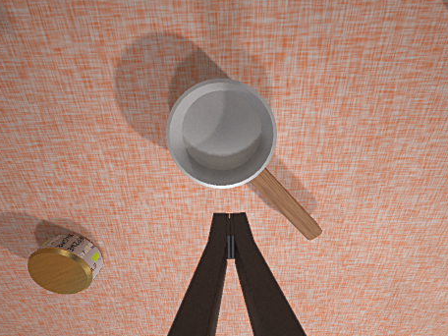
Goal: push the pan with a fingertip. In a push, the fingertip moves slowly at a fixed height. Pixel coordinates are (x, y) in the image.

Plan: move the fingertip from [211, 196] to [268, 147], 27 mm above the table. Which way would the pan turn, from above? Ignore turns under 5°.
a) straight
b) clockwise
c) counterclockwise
c
